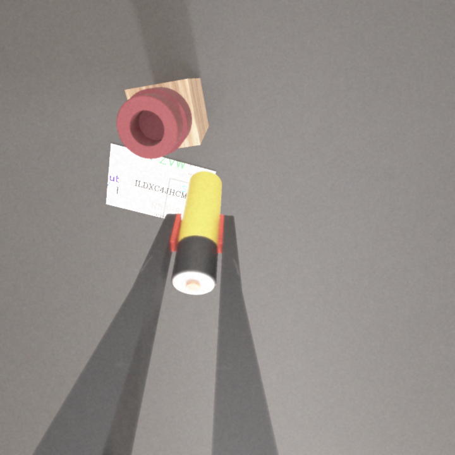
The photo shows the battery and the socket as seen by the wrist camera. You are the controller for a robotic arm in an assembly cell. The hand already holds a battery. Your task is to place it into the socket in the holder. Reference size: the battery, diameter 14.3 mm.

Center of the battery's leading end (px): (205, 183)
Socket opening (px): (147, 128)
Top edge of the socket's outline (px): (144, 110)
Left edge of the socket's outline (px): (129, 128)
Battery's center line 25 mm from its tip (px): (200, 226)
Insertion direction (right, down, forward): [0.01, -0.47, 0.89]
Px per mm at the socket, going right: 2.3
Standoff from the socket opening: 10 mm
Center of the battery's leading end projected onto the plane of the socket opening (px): (207, 176)
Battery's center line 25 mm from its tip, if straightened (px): (199, 207)

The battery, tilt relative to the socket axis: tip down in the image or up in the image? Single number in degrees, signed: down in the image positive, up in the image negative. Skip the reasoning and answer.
-20

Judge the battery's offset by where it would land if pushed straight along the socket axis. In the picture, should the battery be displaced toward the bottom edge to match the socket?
No

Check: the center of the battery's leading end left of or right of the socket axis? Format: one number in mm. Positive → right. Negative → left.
+25
